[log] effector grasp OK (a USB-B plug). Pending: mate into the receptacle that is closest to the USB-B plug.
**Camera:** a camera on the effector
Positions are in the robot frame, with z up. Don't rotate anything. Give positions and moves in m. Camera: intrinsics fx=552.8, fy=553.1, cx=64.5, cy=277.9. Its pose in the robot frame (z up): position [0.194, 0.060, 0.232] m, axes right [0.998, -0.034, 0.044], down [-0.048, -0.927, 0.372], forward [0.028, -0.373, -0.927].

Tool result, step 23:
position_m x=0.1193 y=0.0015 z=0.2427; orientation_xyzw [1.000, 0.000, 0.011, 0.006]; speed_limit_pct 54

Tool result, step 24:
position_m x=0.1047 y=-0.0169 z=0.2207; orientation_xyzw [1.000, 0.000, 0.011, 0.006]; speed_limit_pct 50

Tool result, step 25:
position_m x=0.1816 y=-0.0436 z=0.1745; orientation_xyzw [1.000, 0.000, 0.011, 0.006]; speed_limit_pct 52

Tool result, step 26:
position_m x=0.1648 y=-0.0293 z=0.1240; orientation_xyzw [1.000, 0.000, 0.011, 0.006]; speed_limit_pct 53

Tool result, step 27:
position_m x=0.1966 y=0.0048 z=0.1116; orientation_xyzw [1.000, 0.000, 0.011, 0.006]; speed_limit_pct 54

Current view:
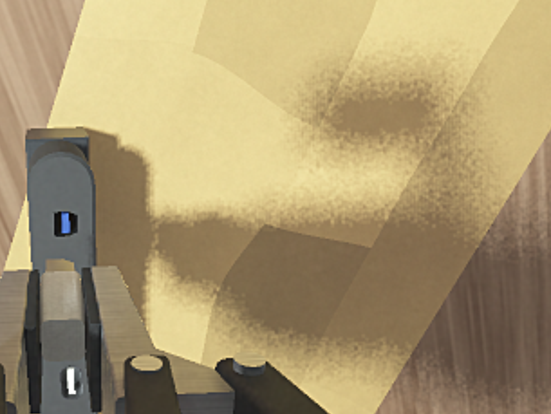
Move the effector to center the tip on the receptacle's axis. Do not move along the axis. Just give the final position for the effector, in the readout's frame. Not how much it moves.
x=0.1998 y=0.0079 z=0.1116

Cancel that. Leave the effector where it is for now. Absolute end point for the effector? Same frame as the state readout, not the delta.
x=0.1966 y=0.0048 z=0.1116
